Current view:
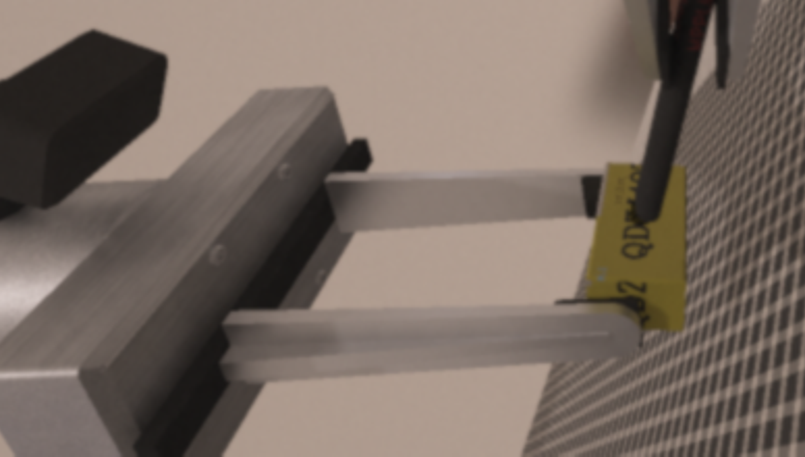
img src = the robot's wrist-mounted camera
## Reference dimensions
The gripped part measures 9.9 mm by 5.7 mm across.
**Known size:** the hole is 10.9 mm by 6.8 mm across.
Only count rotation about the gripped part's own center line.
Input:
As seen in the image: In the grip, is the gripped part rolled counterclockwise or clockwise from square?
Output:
Counterclockwise
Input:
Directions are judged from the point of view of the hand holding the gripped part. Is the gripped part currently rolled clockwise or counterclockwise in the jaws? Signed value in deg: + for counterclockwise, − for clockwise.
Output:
11
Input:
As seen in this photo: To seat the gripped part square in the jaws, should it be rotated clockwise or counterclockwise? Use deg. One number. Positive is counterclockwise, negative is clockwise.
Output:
-11
